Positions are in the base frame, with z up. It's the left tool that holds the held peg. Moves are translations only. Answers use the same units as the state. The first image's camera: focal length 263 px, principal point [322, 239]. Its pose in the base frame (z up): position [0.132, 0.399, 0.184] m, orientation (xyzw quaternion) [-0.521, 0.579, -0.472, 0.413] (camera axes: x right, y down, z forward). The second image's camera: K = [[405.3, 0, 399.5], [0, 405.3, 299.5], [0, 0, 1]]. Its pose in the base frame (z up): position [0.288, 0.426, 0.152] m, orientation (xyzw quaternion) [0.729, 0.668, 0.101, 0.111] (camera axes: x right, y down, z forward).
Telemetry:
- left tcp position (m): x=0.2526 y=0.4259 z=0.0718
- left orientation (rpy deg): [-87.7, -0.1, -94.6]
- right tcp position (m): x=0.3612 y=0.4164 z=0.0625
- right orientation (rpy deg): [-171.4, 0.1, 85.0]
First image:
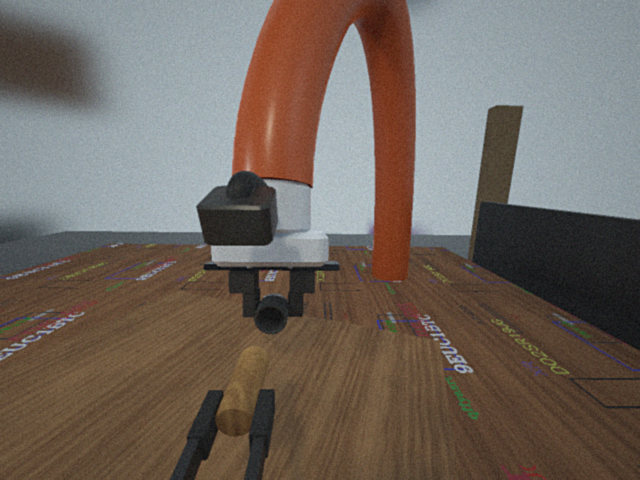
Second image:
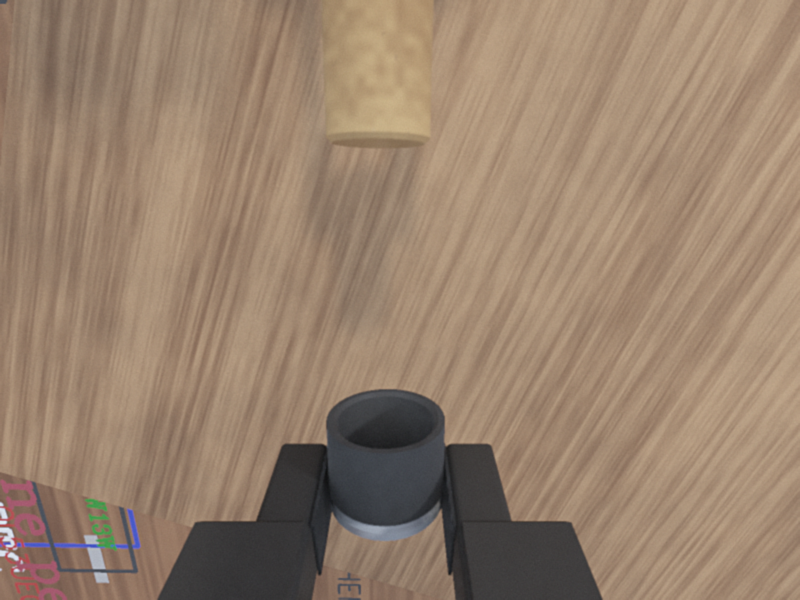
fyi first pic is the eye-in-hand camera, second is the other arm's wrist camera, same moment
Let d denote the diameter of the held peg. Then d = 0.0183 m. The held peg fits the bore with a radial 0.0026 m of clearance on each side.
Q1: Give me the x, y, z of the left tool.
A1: x=0.2526 y=0.4259 z=0.0718
